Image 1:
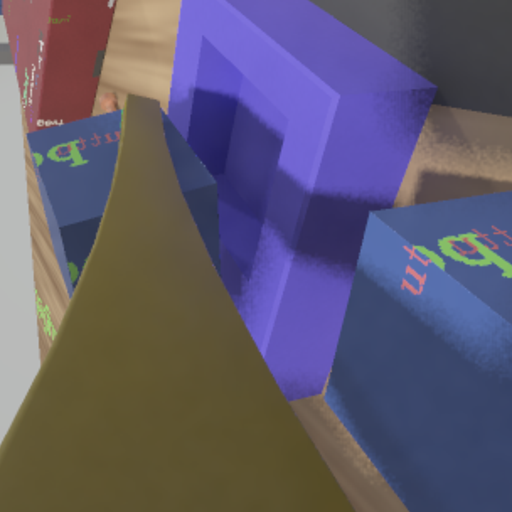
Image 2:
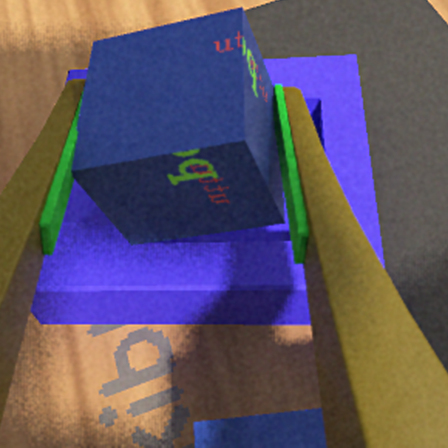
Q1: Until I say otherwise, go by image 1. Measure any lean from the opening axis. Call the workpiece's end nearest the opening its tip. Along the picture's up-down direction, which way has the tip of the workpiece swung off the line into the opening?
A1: Upward

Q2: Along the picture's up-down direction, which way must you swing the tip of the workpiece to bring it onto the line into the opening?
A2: Downward

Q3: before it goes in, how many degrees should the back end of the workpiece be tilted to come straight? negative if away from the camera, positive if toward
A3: +7°

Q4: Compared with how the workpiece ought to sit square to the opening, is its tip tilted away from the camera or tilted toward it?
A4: Toward it

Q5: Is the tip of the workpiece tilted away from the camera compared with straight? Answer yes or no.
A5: no

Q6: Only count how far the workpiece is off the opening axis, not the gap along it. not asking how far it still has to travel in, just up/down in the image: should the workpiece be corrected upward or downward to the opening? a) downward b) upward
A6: b

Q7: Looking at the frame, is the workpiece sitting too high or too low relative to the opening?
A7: Too low

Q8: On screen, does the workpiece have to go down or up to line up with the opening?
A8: Up

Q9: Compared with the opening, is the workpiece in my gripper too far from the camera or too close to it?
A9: It's too close to the camera.
